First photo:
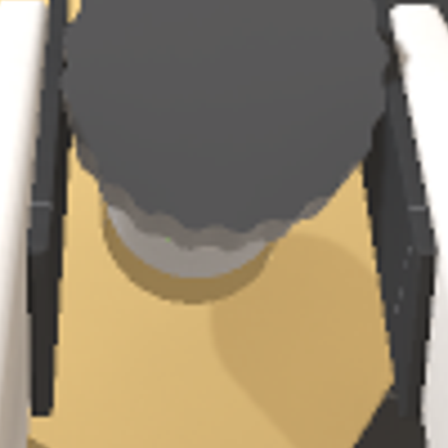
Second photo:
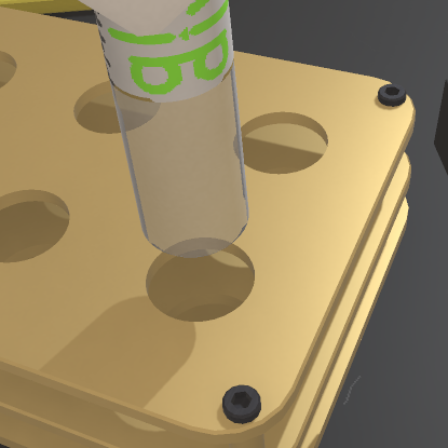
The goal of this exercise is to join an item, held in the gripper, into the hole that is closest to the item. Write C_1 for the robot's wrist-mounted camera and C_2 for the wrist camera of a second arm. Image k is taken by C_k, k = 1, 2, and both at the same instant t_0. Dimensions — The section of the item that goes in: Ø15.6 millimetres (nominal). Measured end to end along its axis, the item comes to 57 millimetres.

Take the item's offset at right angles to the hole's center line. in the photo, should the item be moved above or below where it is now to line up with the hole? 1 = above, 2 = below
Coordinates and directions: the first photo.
2
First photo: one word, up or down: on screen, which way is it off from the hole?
up
